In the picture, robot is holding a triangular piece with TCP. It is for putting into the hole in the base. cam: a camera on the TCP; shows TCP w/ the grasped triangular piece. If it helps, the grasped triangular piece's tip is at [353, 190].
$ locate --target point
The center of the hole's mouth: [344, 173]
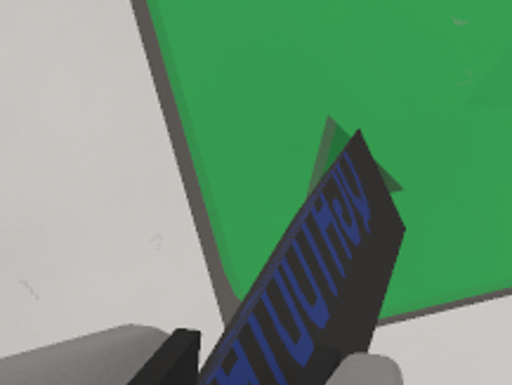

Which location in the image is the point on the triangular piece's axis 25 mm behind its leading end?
[322, 252]

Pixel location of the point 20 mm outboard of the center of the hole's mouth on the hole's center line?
[325, 213]

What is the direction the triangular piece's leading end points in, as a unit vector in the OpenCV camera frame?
[0.06, -0.13, 0.99]

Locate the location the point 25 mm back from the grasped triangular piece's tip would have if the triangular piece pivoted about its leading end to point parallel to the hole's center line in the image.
[328, 250]

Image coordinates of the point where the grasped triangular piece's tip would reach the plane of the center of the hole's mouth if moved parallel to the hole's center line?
[362, 168]

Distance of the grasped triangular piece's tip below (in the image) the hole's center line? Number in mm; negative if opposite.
-1

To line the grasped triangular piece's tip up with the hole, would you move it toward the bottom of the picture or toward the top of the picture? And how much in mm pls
down, 1 mm

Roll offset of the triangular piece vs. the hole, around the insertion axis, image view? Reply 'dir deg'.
cw 20.4

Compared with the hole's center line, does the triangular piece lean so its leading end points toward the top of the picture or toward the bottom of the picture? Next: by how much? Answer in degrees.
up, 0.6°

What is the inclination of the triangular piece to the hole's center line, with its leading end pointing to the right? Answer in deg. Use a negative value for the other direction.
+1.5
